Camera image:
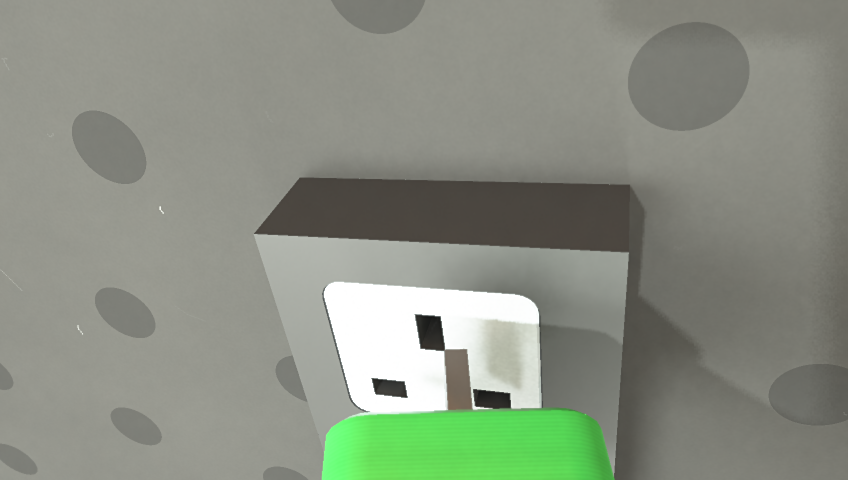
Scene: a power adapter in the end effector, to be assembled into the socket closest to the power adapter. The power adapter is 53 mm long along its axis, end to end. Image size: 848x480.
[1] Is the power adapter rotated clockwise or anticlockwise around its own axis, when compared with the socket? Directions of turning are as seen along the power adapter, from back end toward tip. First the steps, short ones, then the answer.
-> Across its tip, its midline runs from [377, 388] to [529, 384]
Matched to the socket, that would run from [379, 394] to [530, 378]
So it's rolled about 8° clockwise
=> clockwise

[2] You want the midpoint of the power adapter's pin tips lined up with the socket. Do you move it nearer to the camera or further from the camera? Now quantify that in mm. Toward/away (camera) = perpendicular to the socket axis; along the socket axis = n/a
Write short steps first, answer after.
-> Tip at [453, 386], socket at [434, 360]
Gap along the axis ≈ 7.7 mm
Pushed straight in, it lands at [462, 357]
Its miss has a component of 12.4 px nearer to the camera
Scale that way ≈ 3.48 px/mm
Offset = 12.4 / 3.48 = 3.6 mm
=> 3.6 mm further

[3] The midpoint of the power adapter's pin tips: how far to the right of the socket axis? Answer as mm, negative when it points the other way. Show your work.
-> Tip at [453, 386], socket at [434, 360]
Gap along the axis ≈ 7.7 mm
Pushed straight in, it lands at [462, 357]
Its miss has a component of 25.5 px to the right
Scale that way ≈ 5.09 px/mm
Offset = 25.5 / 5.09 = 5.0 mm
=> 5.0

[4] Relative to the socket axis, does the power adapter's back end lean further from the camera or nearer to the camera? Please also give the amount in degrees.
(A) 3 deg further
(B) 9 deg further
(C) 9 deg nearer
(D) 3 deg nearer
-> A

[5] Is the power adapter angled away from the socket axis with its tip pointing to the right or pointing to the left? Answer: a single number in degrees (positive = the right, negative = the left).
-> -17

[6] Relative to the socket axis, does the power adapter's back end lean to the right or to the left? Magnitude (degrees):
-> 17 deg right
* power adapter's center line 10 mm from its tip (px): [457, 434]
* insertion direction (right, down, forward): [0.25, -0.57, 0.78]
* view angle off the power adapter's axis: 54 deg
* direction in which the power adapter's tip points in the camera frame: [-0.02, -0.67, 0.74]
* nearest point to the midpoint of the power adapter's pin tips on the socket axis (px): [424, 389]
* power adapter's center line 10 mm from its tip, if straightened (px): [441, 429]
